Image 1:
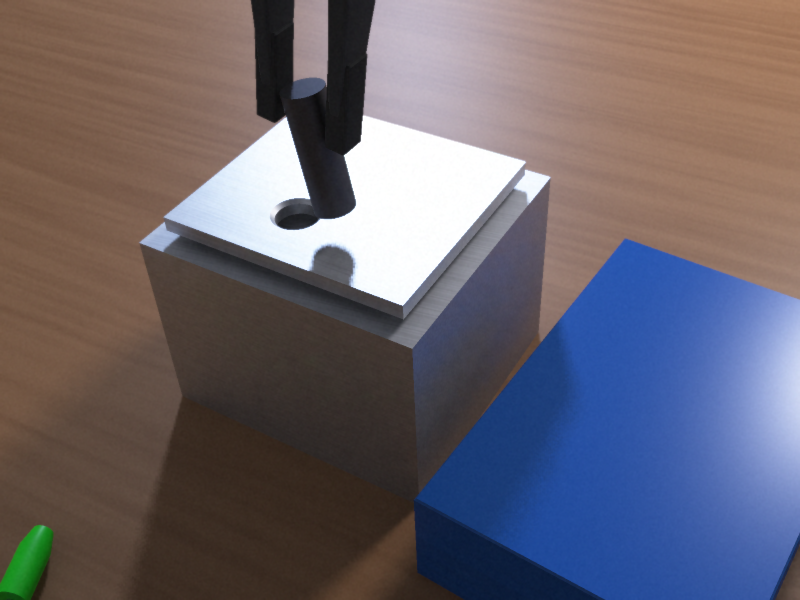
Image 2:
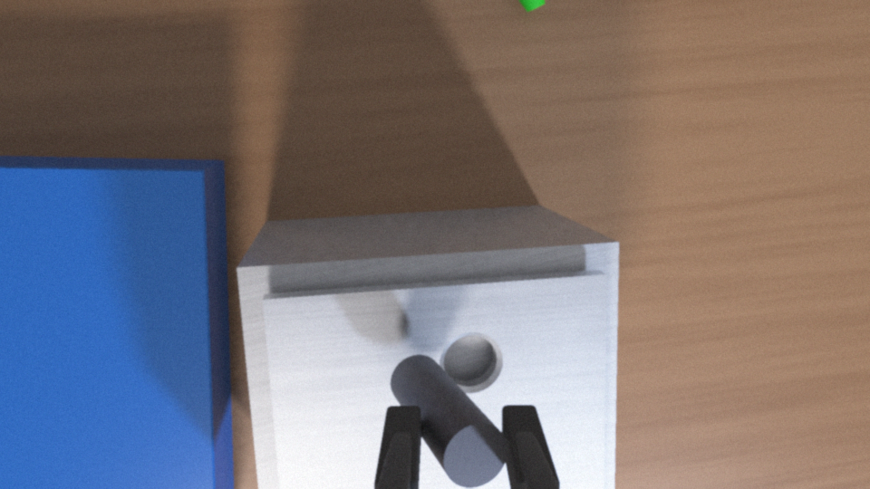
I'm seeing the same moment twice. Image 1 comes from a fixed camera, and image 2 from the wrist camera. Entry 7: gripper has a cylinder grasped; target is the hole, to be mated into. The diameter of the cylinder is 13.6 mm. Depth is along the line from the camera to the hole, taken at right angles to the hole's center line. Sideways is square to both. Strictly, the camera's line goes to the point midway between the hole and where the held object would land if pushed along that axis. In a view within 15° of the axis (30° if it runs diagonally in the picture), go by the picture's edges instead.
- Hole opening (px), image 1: (296, 213)
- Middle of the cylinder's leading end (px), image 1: (335, 207)
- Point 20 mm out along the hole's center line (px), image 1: (289, 161)
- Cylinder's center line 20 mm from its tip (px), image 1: (319, 150)
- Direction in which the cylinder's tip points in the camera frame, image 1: [0.19, 0.79, 0.58]
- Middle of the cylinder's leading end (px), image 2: (416, 380)
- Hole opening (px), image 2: (471, 363)
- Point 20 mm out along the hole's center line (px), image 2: (487, 393)
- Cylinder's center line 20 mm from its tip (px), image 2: (442, 413)
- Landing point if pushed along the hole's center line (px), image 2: (412, 368)
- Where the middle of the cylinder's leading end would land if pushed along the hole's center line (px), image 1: (337, 227)

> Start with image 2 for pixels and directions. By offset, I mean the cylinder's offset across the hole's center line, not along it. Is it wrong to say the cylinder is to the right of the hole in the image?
Yes

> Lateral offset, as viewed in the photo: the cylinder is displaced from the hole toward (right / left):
Left

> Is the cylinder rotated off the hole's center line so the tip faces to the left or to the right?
Left

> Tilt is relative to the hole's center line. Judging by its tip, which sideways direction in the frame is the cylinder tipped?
Left
